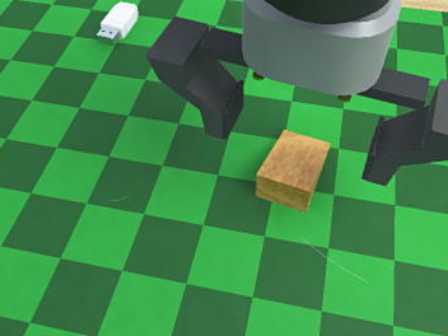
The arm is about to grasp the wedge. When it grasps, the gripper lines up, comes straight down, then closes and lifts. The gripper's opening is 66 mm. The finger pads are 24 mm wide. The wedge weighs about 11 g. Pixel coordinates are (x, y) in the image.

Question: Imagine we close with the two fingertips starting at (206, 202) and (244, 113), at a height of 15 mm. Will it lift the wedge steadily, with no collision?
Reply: No
